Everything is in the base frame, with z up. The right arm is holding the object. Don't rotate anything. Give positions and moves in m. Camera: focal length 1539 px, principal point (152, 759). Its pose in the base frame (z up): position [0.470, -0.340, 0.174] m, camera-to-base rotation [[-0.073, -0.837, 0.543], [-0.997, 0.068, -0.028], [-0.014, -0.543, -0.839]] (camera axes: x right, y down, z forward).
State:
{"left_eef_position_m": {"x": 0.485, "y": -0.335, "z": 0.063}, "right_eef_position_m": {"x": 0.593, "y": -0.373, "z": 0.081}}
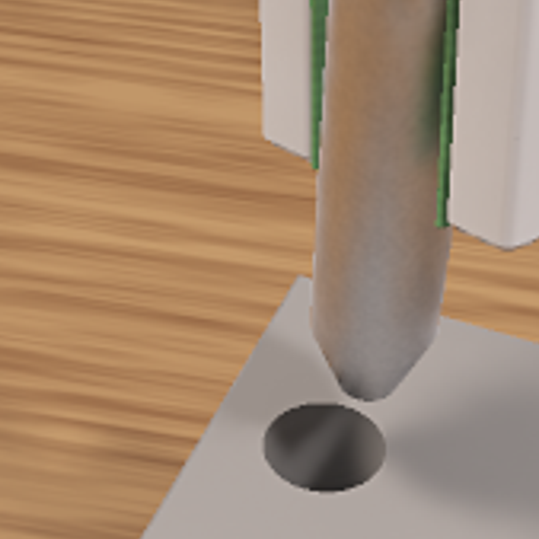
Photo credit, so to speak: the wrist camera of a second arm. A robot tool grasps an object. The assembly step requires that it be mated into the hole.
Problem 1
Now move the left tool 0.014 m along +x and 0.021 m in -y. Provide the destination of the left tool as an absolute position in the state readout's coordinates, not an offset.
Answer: {"x": 0.499, "y": -0.356, "z": 0.063}
